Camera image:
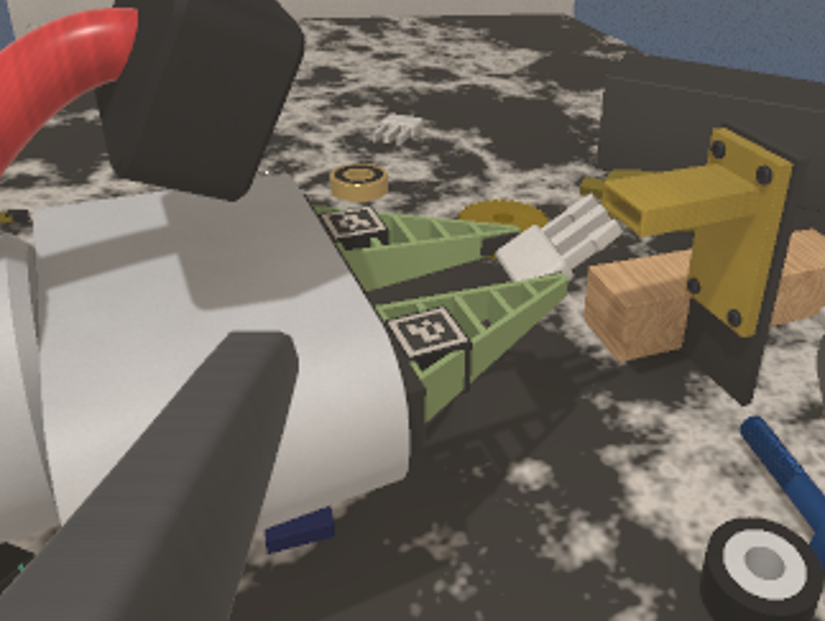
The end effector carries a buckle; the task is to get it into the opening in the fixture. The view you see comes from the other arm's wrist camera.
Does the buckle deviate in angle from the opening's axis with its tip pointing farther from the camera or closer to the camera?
closer
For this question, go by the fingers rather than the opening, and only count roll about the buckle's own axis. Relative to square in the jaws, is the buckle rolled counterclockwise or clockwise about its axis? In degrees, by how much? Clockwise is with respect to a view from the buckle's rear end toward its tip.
1° counterclockwise
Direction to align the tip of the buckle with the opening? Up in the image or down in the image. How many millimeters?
0.3 mm up
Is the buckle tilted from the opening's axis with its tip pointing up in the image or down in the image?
up
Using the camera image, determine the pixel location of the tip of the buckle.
[606, 212]
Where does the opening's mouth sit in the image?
[621, 208]
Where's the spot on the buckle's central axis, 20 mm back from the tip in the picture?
[555, 249]
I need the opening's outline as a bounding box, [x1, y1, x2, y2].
[603, 186, 641, 232]
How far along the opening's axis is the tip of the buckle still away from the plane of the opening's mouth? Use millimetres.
6.0 mm
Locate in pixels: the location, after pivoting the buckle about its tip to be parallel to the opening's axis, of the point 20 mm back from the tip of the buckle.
[551, 222]
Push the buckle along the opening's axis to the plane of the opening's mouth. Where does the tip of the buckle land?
[622, 209]
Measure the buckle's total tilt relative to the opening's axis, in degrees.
34
